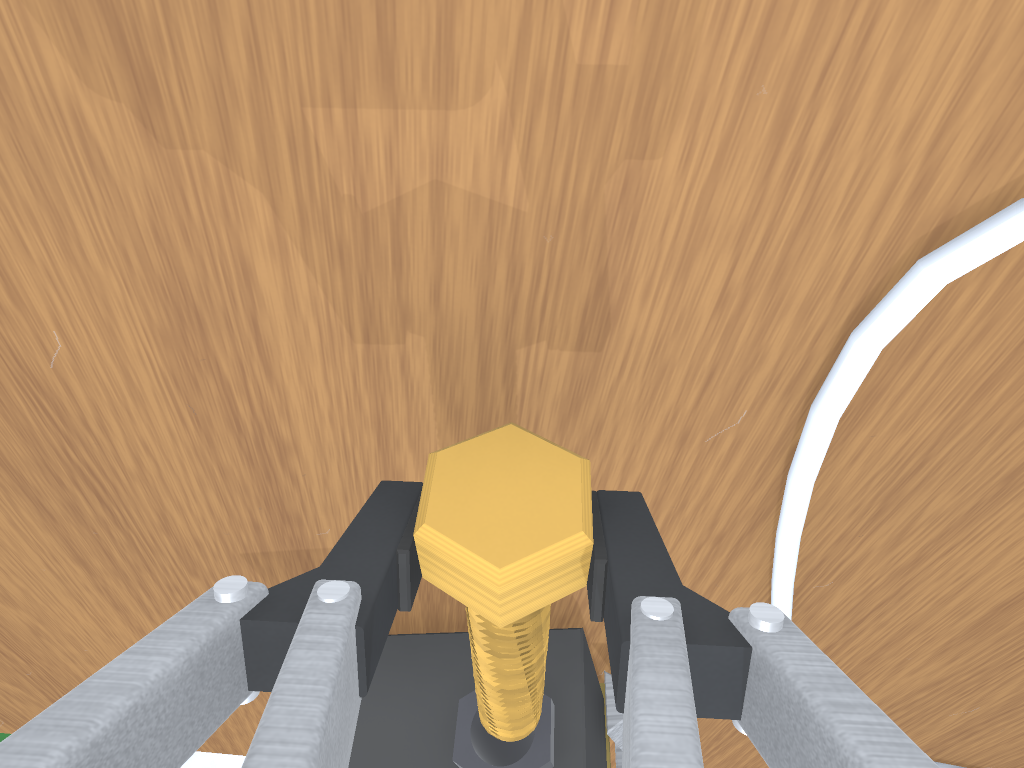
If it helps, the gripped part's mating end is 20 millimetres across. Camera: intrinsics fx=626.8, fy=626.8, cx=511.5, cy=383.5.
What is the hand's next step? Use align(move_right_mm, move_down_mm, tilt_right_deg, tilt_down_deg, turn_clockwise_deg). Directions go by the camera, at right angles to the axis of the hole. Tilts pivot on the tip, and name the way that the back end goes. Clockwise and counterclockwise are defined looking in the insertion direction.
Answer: align(-4.0, 3.5, -12, -1, 0)
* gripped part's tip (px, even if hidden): (510, 707)
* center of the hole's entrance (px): (502, 728)
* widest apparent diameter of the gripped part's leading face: 62 px
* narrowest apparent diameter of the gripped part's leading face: 58 px
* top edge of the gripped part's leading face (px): (510, 677)
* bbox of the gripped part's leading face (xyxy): [481, 677, 539, 740]
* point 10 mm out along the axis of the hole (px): (495, 717)
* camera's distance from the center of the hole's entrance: 22.6 cm
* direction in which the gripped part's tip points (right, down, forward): [0.00, 0.71, 0.71]
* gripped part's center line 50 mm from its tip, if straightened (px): (469, 639)
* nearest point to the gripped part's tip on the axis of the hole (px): (497, 721)
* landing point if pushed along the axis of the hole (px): (515, 715)
